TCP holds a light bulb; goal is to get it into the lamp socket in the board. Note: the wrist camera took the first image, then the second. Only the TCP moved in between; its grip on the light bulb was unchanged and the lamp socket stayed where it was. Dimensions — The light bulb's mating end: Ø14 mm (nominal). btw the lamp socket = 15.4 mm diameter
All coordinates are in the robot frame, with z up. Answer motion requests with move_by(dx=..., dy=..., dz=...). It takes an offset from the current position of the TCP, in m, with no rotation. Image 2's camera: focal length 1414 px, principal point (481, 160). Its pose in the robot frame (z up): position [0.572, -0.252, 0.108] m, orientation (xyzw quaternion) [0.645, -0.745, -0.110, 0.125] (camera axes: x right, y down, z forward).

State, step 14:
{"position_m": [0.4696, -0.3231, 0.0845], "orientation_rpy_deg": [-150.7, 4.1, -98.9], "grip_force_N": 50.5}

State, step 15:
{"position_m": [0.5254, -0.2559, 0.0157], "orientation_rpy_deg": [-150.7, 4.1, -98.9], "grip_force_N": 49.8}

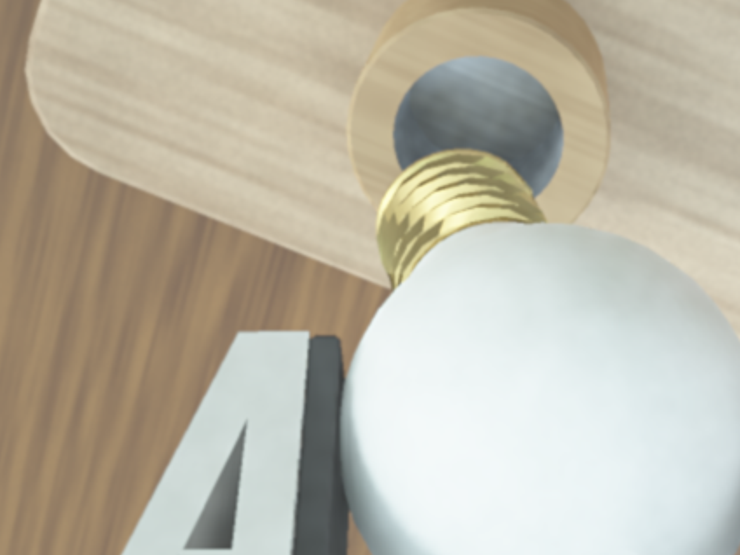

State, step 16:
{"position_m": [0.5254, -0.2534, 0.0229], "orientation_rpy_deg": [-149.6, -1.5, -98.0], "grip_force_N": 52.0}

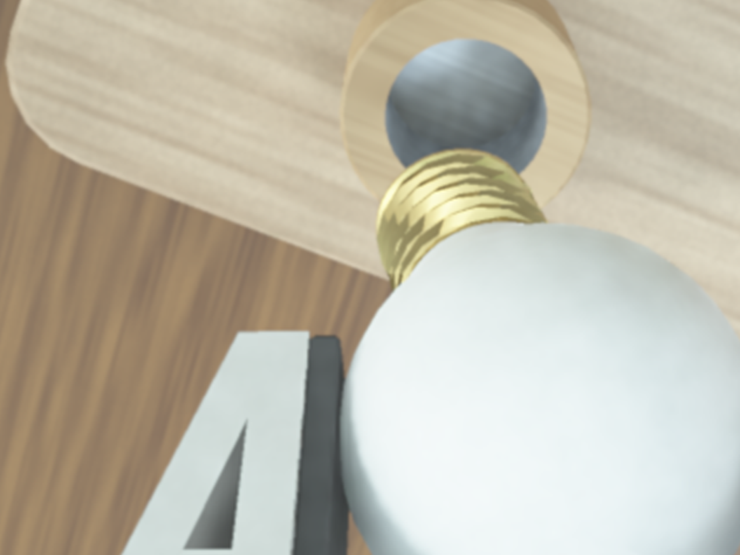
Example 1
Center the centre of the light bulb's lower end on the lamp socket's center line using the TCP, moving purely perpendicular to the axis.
move_by(dx=0.0037, dy=-0.0021, dz=0.0000)
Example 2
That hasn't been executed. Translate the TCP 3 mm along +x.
move_by(dx=0.0030, dy=0.0000, dz=0.0000)
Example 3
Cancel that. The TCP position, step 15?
[0.5254, -0.2559, 0.0157]
